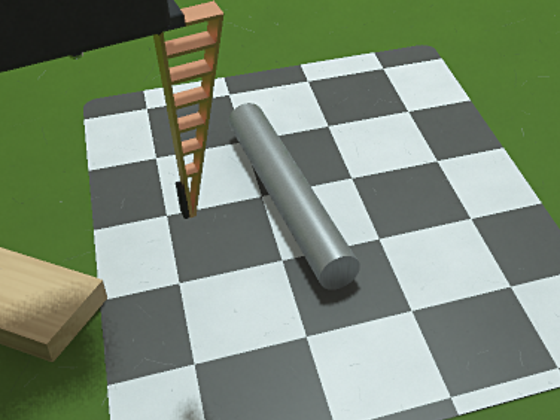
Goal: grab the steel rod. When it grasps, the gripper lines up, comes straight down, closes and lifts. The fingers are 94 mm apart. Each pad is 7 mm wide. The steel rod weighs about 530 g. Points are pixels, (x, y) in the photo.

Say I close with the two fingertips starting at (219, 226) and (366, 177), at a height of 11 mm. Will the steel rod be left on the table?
No
